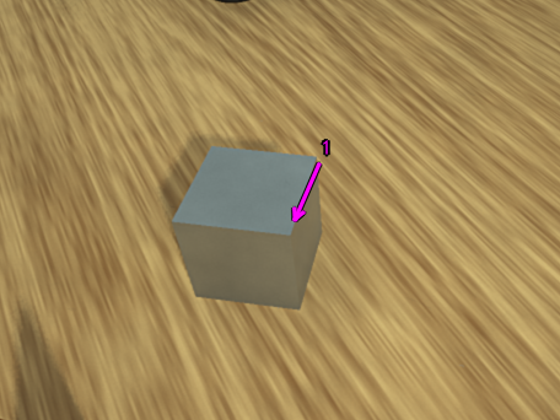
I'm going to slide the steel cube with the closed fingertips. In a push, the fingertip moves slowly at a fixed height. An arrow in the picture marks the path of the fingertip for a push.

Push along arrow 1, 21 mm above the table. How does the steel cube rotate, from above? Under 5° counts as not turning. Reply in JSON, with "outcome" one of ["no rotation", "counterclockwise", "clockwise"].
{"outcome": "clockwise"}
